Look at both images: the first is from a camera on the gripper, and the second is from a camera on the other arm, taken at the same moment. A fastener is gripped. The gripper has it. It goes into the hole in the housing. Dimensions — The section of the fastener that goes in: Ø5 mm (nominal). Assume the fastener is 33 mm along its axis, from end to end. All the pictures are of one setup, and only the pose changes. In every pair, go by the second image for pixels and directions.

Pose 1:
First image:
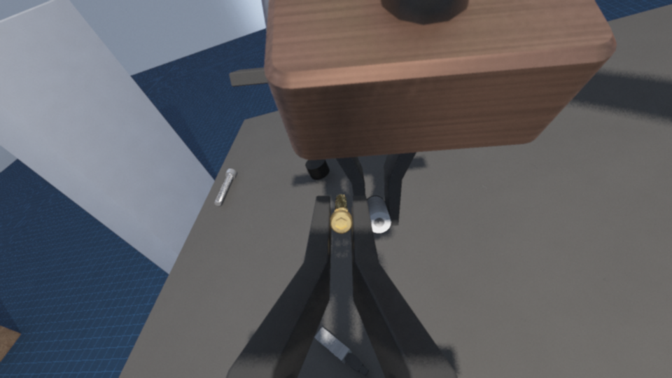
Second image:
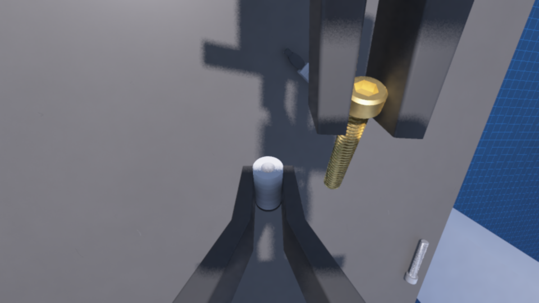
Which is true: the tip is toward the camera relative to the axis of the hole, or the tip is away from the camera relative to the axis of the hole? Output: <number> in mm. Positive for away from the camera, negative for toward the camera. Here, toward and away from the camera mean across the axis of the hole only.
-20.1

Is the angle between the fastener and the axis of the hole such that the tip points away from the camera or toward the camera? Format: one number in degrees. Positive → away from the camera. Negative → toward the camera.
8.5

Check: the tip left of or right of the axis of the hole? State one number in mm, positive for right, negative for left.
21.6

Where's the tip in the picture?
[332, 182]

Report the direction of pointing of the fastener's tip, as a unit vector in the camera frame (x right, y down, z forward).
[0.02, 0.60, 0.80]

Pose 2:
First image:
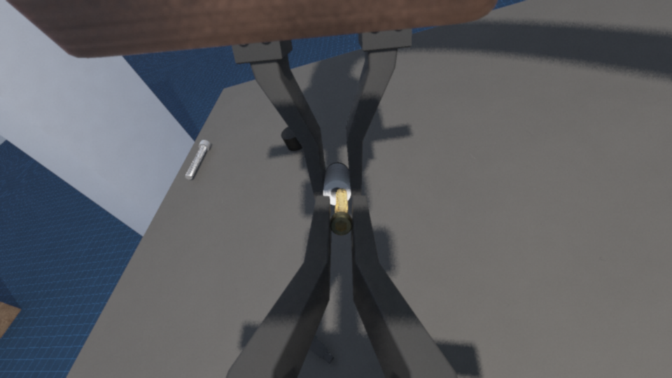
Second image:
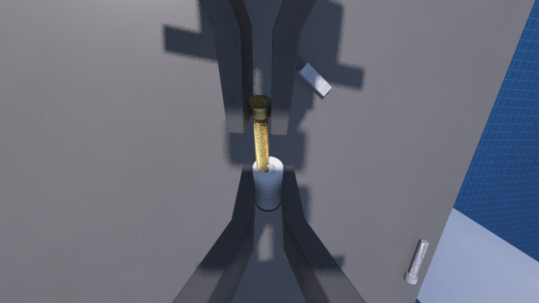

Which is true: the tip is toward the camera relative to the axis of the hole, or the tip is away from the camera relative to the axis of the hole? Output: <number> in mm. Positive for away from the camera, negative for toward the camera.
0.1

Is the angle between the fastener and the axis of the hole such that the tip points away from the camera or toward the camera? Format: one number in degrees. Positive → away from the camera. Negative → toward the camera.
6.0

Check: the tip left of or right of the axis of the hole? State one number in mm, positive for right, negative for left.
-2.1

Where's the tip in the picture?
[262, 166]

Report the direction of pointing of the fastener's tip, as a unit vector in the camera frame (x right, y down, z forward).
[0.00, 0.63, 0.77]

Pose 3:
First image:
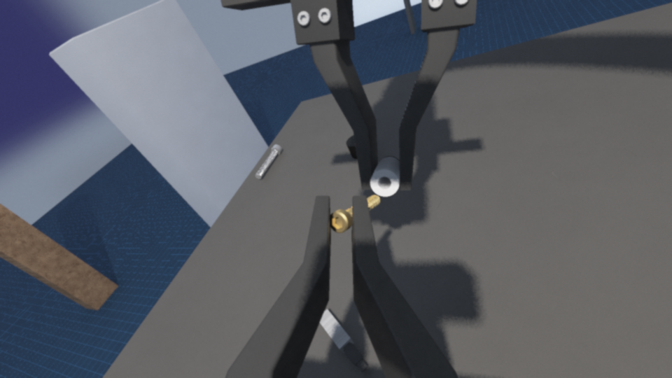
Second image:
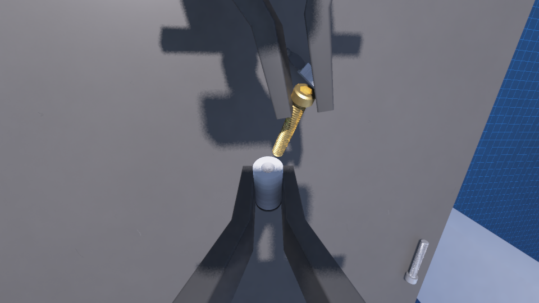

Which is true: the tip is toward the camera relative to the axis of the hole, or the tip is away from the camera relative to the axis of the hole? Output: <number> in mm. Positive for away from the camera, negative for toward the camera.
7.6

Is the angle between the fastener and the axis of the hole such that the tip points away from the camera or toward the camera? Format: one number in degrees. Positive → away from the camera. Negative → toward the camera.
6.9

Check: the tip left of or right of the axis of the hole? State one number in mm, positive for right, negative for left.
3.9

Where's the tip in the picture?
[277, 152]

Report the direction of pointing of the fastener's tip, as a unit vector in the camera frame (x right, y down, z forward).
[-0.25, 0.60, 0.76]
